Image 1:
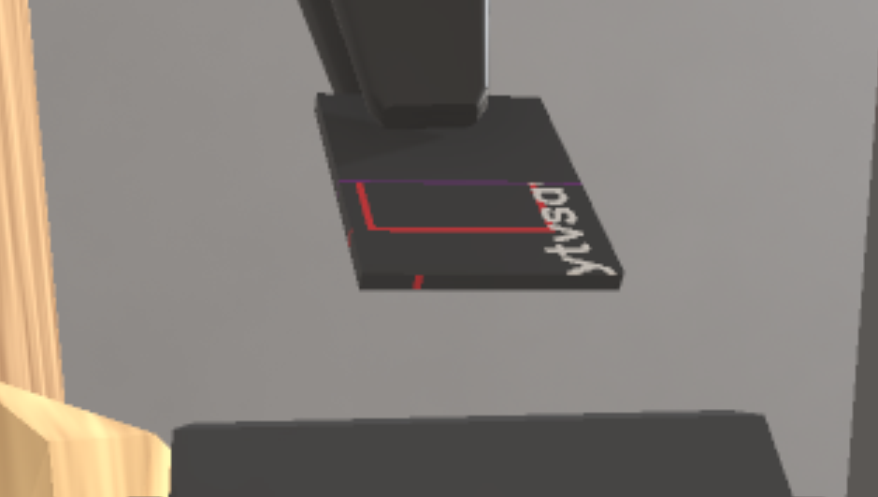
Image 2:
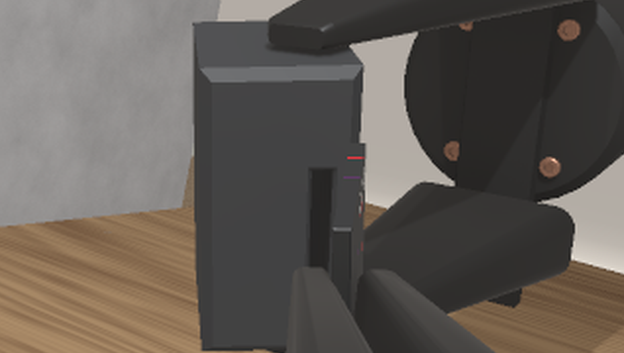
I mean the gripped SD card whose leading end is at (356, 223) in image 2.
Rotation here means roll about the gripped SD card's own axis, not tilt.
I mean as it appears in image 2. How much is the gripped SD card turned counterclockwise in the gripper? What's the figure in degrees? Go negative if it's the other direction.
5
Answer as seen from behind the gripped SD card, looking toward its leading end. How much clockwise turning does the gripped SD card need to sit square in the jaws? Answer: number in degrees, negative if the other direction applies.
5
